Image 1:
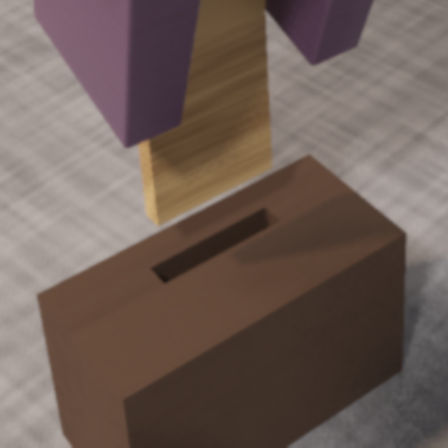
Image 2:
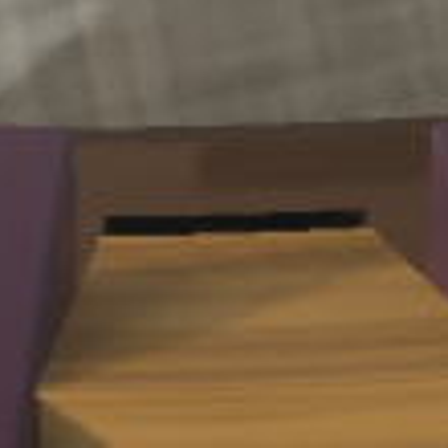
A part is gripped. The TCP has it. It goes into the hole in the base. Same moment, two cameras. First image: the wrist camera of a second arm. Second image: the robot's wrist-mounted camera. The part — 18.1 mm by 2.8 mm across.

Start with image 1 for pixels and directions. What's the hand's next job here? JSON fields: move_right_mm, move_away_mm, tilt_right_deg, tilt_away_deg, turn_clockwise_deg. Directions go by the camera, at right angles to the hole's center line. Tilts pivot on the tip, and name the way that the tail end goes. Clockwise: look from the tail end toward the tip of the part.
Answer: {"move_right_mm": 0.2, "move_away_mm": 0.2, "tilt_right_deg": 0, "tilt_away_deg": 0, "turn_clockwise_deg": 0}

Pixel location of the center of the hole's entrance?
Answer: (216, 244)

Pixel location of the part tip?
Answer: (211, 192)

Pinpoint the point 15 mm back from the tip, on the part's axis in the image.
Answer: (203, 101)

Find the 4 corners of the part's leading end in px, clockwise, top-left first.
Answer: (146, 216), (260, 158), (272, 169), (158, 227)

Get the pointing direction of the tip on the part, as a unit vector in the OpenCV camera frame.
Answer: [0.00, 0.85, 0.53]

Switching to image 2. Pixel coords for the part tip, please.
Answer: (236, 254)

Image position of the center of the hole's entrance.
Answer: (236, 238)

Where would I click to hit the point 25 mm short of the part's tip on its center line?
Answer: (251, 307)

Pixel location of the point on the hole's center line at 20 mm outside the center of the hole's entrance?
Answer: (246, 273)

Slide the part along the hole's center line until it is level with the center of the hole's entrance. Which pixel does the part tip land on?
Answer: (232, 239)

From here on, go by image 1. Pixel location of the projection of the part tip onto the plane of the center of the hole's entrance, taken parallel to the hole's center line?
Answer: (215, 245)

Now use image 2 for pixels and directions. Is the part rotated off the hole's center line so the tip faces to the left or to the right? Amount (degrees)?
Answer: 0.0°

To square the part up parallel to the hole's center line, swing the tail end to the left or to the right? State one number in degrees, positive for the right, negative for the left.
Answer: 0.0
